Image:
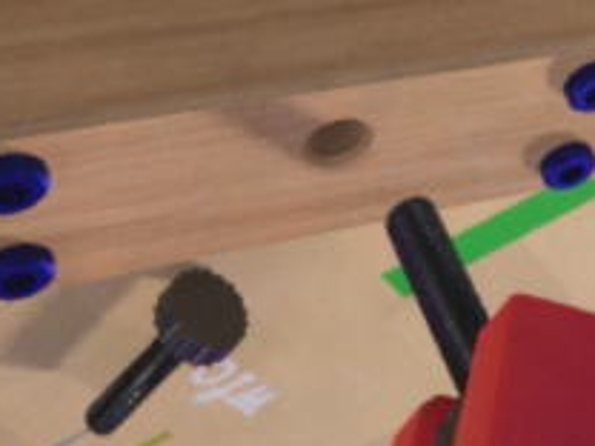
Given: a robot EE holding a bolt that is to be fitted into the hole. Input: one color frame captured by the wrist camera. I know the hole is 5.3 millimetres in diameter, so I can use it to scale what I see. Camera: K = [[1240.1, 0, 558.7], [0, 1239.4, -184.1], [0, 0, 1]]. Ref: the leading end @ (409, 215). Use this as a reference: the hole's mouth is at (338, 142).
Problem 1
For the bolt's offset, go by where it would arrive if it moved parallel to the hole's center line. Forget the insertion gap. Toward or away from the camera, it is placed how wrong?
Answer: Too far away from the camera

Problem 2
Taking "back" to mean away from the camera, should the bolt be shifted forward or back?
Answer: forward

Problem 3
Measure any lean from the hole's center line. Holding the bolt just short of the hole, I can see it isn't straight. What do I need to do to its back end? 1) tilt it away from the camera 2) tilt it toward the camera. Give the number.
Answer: 1

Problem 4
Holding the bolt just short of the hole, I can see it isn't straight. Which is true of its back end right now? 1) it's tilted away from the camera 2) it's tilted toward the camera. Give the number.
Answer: 2

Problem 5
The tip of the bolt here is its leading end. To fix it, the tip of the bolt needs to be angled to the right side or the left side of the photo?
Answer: It needs to be angled to the right side.

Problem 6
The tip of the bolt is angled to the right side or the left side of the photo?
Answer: It is angled to the left side.

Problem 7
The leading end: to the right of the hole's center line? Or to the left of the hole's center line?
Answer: right

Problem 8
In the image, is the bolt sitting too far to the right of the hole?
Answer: Yes

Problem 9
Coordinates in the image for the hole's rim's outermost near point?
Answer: (333, 125)

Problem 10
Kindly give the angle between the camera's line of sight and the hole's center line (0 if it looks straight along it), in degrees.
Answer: 55

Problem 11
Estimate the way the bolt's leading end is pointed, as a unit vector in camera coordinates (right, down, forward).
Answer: [-0.43, -0.46, 0.78]

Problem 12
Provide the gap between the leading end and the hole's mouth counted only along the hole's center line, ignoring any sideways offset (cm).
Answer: 0.4

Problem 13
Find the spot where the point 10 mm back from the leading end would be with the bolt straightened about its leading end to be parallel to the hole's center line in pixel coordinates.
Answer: (440, 315)

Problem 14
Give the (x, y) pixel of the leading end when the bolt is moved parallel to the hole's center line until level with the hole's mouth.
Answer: (398, 182)
